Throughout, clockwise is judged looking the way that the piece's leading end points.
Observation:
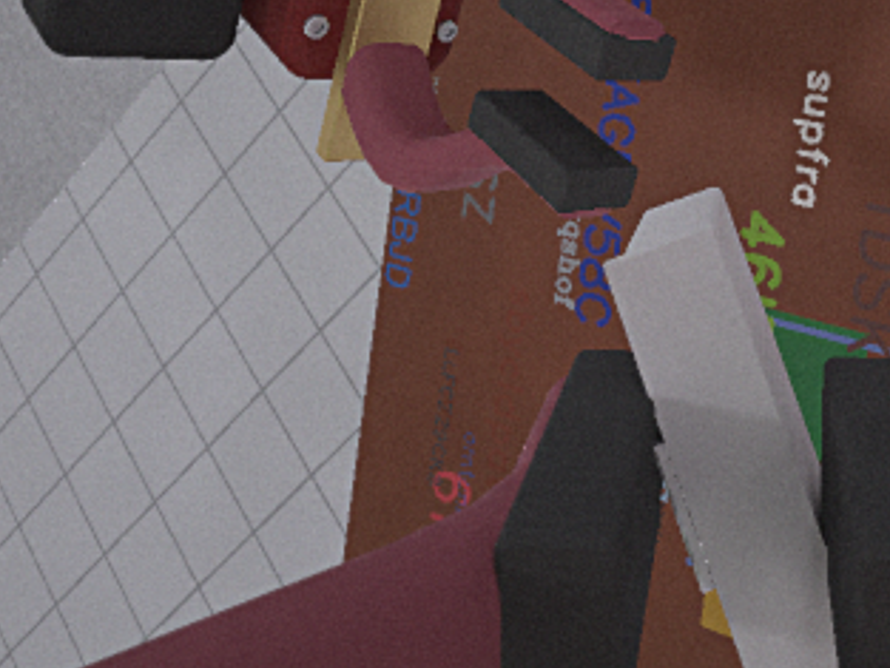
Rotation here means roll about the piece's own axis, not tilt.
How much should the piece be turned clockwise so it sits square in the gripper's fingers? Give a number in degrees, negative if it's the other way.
21
